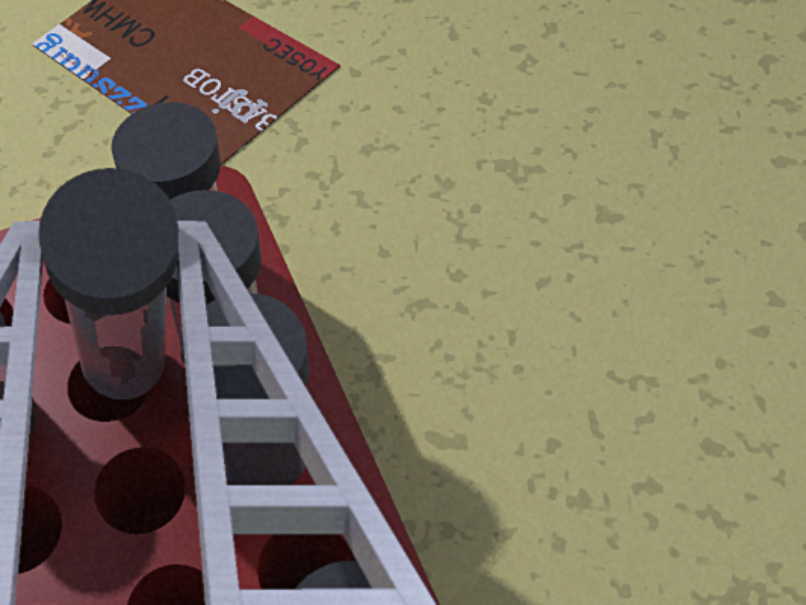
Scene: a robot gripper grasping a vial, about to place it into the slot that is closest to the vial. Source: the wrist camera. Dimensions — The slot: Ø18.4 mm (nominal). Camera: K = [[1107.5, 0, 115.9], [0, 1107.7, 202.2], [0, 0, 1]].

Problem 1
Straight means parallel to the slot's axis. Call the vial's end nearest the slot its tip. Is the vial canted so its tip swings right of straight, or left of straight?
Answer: Left
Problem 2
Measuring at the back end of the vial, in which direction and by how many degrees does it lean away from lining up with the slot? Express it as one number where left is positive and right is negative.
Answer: -3°
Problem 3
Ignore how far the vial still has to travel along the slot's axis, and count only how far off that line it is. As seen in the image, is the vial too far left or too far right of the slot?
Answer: Too far right
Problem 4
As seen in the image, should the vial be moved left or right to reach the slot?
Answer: Left
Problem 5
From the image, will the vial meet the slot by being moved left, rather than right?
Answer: Yes
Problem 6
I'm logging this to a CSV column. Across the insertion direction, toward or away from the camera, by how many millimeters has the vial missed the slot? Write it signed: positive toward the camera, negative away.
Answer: -1.7
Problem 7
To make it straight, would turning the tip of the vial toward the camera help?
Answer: Yes
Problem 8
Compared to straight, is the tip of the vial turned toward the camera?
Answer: No
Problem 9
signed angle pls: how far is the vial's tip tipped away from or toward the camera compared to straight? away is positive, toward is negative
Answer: +17°
